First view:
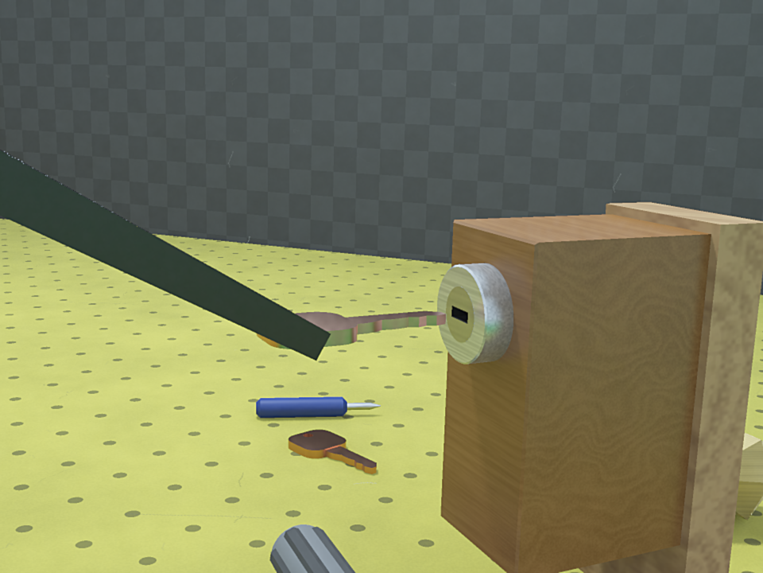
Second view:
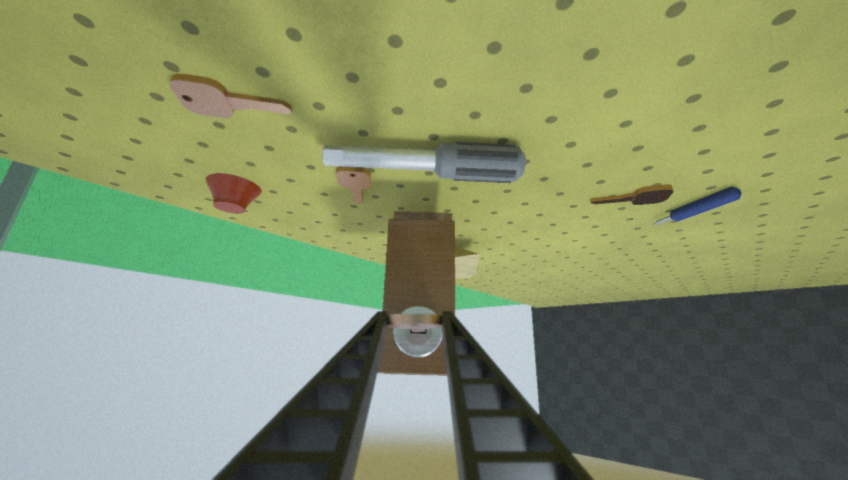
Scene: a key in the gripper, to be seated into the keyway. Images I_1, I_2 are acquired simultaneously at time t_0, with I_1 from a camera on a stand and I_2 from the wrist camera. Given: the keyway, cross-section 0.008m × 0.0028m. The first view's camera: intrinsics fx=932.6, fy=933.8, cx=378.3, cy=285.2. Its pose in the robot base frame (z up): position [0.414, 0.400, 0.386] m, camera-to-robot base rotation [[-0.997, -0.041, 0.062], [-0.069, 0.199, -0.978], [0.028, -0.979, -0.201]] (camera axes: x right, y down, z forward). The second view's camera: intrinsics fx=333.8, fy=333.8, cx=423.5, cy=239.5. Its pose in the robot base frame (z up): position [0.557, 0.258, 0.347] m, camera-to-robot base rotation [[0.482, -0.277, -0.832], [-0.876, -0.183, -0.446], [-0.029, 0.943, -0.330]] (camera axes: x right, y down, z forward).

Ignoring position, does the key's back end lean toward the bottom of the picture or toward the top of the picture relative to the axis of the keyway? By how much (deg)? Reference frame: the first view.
0°
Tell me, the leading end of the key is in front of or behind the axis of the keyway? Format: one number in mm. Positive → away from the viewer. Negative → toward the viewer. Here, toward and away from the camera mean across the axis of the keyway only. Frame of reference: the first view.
-0.5
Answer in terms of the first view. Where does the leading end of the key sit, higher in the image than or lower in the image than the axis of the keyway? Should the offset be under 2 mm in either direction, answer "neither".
neither
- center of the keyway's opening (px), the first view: [459, 314]
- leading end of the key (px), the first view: [443, 317]
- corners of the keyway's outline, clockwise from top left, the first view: [451, 305], [468, 312], [467, 324], [451, 316]
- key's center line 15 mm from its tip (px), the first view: [386, 322]
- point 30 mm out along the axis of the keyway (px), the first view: [345, 324]
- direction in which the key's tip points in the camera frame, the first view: [0.91, -0.06, 0.42]
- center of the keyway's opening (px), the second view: [418, 330]
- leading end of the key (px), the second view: [416, 329]
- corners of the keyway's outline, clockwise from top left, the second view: [410, 327], [426, 327], [426, 333], [409, 333]
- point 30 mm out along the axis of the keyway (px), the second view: [416, 325]
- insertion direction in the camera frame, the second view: [0.00, 0.33, 0.94]
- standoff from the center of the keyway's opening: 4.8 mm
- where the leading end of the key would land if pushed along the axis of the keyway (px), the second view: [416, 329]
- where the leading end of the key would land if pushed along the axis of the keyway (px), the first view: [461, 316]
